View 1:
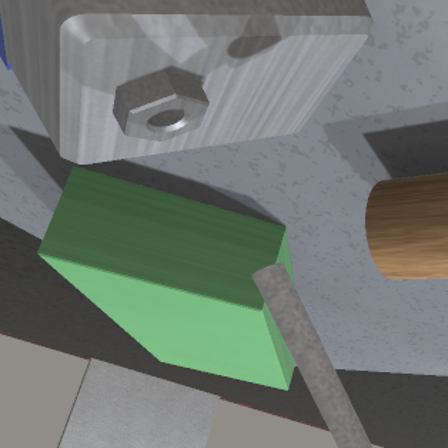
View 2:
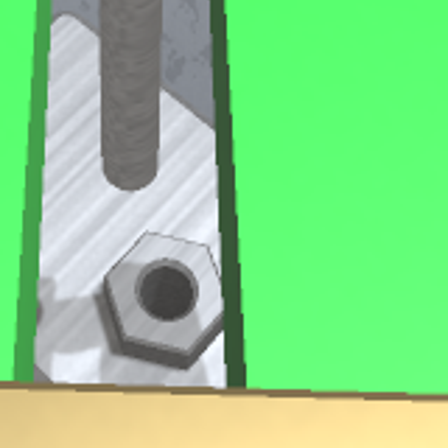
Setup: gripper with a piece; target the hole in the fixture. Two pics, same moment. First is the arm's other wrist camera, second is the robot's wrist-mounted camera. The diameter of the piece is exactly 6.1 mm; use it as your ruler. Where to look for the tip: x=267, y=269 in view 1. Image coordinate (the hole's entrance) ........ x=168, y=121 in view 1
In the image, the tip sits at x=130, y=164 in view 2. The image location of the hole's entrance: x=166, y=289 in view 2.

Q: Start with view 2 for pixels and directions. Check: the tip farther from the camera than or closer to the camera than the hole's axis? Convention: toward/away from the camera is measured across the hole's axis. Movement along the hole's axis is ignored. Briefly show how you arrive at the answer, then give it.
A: View 2: tip at x=130, y=164, hole at x=166, y=289
View 1: tip at x=267, y=269, hole at x=168, y=121
Let g be the gap along the axis, d the offset away from view 2's camera, and s the offset to the right in view 2
s ≈ -4.4 mm
In view 2 it looks 11.7 mm out along the axis: 0.45 g + 0.9 d + 0.02 s = 11.7
In view 1 it looks 25.5 mm out along the axis: 0.92 g + 0.38 d + 0.12 s = 25.5
Solving: g = 28.8 mm, d = -1.3 mm
Answer: Closer
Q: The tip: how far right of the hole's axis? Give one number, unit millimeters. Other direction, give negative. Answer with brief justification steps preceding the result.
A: Tip at x=130, y=164, hole at x=166, y=289
Gap along the axis ≈ 28.8 mm
Pushed straight in, it lands at x=129, y=297
Its miss has a component of 37.1 px left
Scale that way ≈ 8.47 px/mm
Offset = 37.1 / 8.47 = 4.4 mm
Answer: -4.4
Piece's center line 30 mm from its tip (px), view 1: x=339, y=415
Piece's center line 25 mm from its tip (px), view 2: x=130, y=23
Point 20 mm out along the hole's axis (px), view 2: x=169, y=200
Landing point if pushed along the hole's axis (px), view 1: x=187, y=108
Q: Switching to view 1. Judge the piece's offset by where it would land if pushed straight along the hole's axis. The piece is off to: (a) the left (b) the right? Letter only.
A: b
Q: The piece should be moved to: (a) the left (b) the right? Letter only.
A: a
